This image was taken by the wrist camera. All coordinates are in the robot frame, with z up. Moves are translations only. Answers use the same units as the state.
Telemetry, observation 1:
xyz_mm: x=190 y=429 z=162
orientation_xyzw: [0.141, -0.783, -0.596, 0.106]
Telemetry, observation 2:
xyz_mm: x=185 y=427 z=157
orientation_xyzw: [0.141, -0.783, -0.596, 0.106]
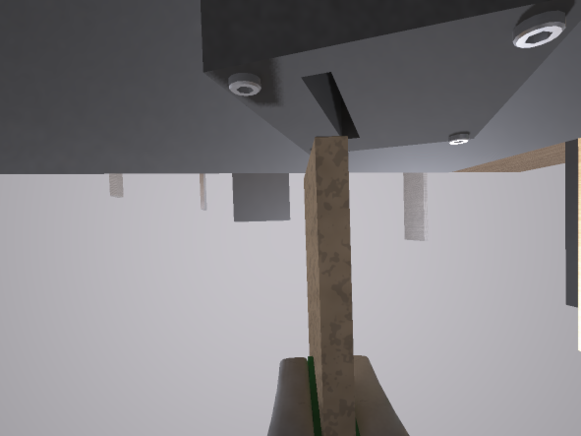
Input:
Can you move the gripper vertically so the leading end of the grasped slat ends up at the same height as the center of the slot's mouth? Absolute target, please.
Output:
x=185 y=427 z=144

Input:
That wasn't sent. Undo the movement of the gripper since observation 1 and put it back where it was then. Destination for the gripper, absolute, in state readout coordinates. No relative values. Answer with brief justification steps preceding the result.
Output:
Now at x=185 y=427 z=157
Move by x=5 y=2 z=5
x: 185 + 5 = 190
y: 427 + 2 = 429
z: 157 + 5 = 162
Answer: x=190 y=429 z=162

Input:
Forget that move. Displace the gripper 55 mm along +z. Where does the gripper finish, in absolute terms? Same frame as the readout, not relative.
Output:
x=185 y=427 z=212
